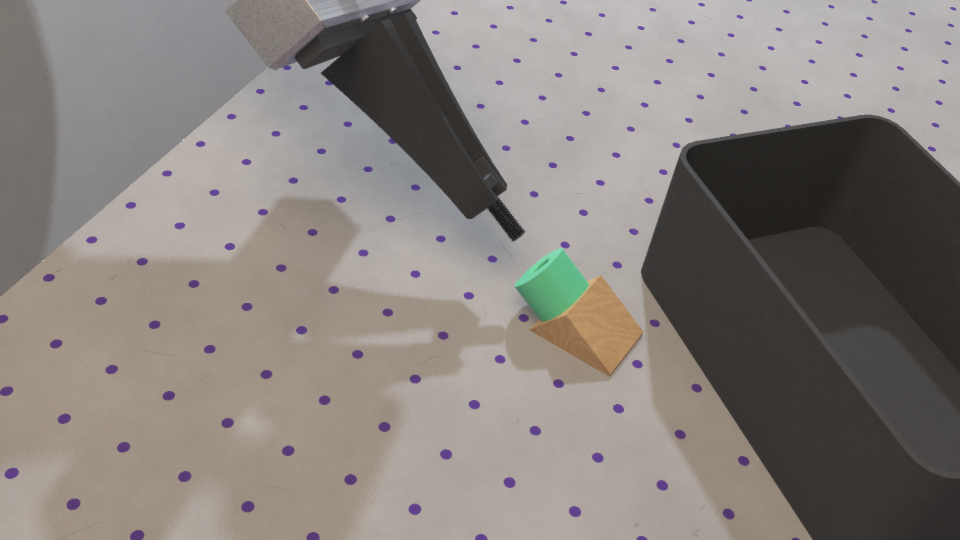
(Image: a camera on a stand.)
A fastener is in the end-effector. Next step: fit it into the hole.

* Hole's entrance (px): (539, 265)
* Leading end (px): (518, 236)
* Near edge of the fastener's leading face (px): (519, 237)
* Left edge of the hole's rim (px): (531, 272)
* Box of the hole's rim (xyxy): [531, 259, 548, 272]
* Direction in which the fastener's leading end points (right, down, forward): [0.61, 0.78, 0.17]
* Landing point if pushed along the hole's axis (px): (540, 265)
